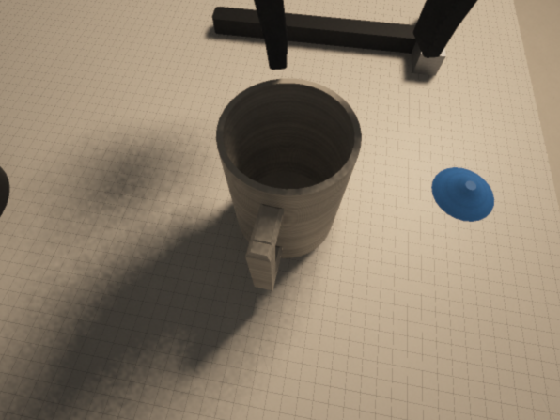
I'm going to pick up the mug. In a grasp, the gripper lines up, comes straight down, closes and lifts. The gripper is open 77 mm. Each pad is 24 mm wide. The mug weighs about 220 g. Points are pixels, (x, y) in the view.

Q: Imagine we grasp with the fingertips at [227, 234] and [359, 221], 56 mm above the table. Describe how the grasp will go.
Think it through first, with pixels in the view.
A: Way in: clear.
The fingers overlap it by 43 mm from their tips.
Width at the pads: 52 mm
Once gripped, the pads press on it head-on.
Weight: about 220 g
Center of mass: [284, 192], 27 mm horizontally from the middle of where it's gripped
The pads can hold that.
Answer: It's held firmly, and lifts cleanly.
